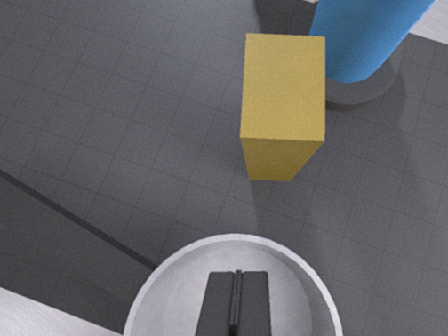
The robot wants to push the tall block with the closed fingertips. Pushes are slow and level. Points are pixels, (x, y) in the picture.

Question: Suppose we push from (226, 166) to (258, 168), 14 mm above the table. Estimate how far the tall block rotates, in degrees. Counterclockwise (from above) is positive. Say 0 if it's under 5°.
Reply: 36
